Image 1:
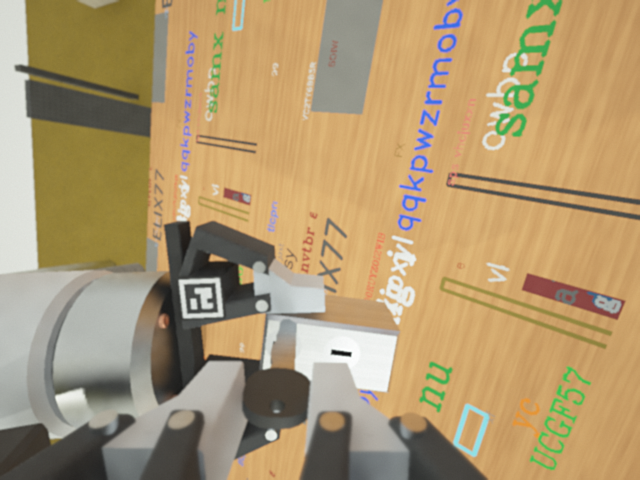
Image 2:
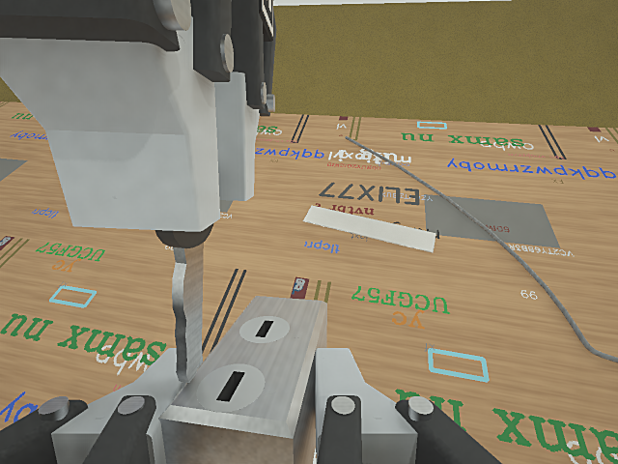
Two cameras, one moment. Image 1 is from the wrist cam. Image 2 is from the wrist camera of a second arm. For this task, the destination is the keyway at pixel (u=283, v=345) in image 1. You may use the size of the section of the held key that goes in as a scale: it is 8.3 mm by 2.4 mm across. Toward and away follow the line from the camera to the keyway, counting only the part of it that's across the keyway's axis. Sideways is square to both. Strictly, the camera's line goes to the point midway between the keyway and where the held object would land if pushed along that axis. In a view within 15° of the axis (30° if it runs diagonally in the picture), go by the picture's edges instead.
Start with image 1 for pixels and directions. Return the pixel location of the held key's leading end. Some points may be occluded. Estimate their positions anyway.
[286, 321]
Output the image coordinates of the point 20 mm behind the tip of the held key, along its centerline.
[283, 352]
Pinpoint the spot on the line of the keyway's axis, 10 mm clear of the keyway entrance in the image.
[280, 359]
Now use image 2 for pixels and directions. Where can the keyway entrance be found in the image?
[231, 385]
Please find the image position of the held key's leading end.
[187, 378]
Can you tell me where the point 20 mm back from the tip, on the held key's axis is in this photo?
[187, 293]
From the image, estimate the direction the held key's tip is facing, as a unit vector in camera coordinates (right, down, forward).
[-0.08, 0.98, 0.17]
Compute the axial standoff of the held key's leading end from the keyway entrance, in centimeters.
0.05
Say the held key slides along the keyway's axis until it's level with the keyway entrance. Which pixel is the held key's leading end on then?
[187, 380]
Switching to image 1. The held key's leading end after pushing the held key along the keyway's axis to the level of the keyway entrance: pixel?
[286, 321]
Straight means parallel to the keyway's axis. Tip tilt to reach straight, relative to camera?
3° away from the camera.
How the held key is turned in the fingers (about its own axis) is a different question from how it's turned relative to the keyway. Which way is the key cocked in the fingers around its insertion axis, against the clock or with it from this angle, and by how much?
With the clock, 7°
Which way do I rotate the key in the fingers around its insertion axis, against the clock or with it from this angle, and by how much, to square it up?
Against the clock, 7°
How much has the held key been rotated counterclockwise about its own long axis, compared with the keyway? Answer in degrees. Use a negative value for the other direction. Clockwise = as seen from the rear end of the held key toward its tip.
2
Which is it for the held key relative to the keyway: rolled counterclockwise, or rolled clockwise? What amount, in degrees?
2 degrees counterclockwise
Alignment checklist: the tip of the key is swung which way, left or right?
left
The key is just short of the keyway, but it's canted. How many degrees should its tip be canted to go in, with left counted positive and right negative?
-5°
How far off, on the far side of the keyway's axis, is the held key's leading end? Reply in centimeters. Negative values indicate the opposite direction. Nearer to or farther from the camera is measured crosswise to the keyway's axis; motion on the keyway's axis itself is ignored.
-1.03
